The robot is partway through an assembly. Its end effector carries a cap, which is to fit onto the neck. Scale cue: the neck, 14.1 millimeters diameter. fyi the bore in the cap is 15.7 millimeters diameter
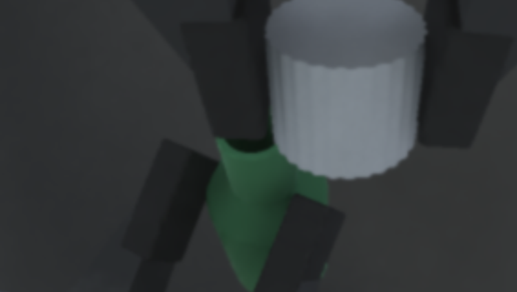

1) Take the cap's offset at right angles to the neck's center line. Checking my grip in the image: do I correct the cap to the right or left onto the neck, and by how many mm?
Left, 14.8 mm
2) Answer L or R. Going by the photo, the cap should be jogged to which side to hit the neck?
L
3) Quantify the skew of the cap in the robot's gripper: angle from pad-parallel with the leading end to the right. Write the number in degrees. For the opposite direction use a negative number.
2
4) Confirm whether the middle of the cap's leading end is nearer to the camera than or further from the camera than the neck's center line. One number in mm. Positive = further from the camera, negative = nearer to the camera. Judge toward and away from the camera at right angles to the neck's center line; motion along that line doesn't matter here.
-10.9
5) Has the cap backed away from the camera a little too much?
No
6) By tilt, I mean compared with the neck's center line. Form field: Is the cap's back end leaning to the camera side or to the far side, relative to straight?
The back end leans 17° to the far side.
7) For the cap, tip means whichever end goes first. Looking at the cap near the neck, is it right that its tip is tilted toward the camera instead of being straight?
Yes
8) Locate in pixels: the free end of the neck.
(253, 125)
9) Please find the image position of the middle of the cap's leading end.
(344, 129)
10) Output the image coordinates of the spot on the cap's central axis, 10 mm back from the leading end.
(345, 74)
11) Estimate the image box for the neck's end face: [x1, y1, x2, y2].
[214, 94, 292, 159]
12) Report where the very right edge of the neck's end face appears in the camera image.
(292, 122)
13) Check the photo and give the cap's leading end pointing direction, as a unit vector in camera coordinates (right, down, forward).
[0.00, 0.68, 0.73]
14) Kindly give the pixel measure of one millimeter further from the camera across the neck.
4.7
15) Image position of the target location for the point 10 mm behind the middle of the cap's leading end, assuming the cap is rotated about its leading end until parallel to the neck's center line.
(346, 89)
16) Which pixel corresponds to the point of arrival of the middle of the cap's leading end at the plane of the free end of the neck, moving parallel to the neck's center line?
(342, 171)
